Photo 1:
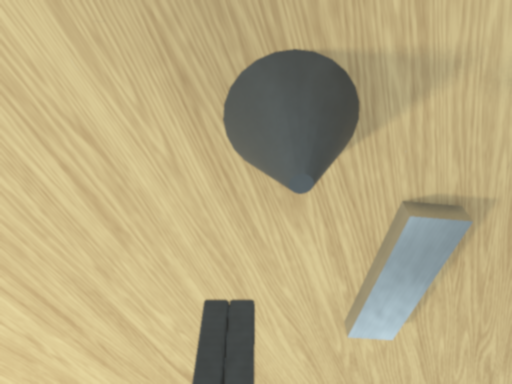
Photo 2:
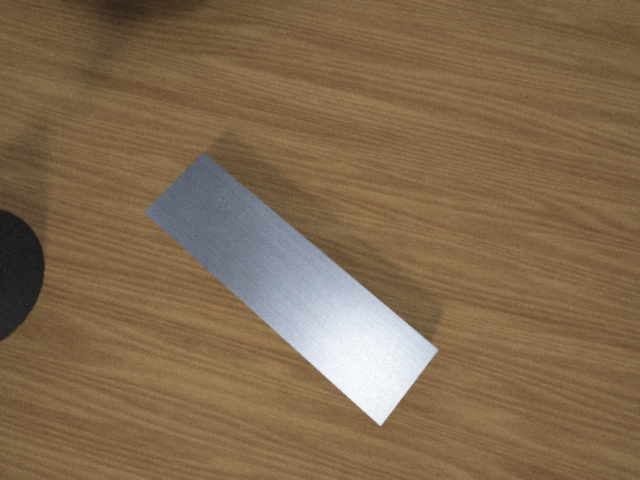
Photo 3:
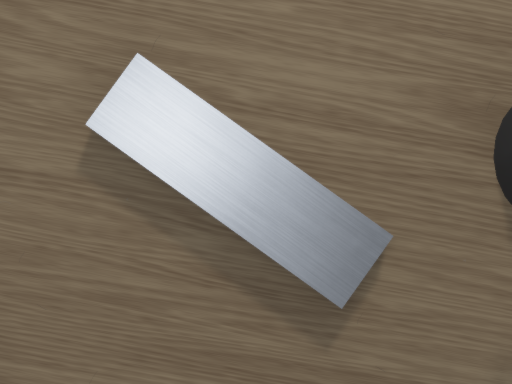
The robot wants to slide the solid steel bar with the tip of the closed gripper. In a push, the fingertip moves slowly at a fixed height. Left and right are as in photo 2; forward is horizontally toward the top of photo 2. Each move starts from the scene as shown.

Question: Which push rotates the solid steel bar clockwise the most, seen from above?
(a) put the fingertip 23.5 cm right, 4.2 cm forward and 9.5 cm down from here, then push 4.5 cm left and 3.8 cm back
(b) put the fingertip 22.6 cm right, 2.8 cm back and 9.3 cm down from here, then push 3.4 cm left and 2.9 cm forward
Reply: (a)
